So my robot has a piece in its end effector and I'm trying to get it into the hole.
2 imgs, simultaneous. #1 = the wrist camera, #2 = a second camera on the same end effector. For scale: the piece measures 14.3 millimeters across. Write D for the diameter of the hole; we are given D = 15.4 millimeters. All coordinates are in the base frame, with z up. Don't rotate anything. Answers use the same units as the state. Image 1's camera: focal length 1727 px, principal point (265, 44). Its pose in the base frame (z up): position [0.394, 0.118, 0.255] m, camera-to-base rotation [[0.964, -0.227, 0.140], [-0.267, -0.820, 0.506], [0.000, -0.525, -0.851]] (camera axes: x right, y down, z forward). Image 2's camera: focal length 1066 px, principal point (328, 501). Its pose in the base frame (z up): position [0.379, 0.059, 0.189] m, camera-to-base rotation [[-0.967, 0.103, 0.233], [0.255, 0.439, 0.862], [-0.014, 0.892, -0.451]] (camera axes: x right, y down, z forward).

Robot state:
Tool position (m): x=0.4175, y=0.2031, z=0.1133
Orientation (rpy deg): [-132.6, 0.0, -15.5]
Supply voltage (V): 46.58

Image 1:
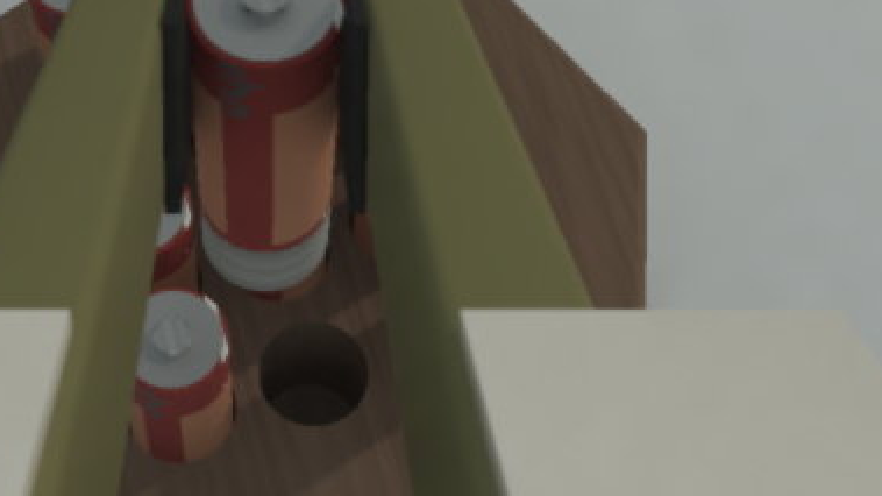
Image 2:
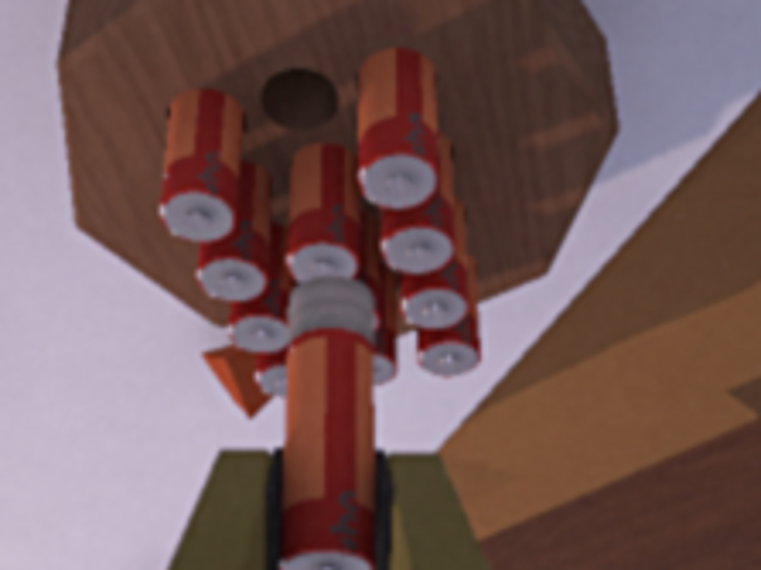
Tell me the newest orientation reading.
[-132.6, 0.0, -15.5]

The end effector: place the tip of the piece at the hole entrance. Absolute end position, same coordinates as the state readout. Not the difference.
x=0.4245, y=0.2034, z=0.0641

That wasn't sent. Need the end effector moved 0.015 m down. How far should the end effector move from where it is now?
x=0.0000, y=0.0000, z=-0.0150
